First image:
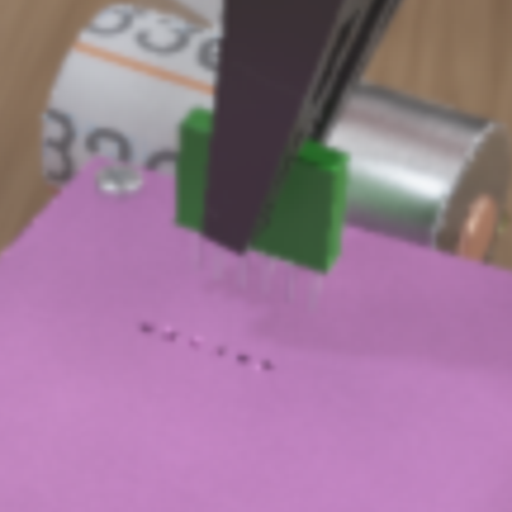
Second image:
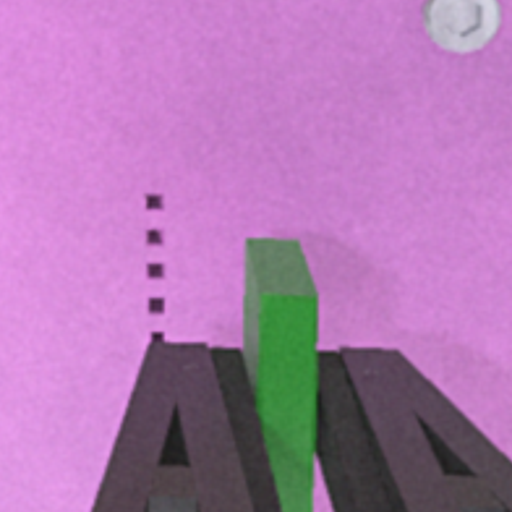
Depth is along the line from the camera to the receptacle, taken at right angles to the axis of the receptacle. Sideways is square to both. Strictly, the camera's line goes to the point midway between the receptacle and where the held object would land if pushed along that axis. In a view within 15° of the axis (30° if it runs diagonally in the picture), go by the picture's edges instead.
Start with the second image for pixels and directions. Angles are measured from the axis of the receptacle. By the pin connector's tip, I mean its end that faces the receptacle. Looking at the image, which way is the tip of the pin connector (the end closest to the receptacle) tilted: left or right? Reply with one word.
right

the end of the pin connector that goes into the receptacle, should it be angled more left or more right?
left

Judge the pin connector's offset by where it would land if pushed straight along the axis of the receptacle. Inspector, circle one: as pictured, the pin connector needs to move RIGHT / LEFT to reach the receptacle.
Left

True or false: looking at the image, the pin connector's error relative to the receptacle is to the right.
True

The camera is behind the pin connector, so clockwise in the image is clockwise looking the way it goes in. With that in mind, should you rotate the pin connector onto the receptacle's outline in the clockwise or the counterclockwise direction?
Rotate it in the counterclockwise direction.

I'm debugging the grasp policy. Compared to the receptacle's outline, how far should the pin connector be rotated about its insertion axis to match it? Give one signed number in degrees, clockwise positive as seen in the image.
-3°

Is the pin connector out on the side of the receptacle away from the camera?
Yes
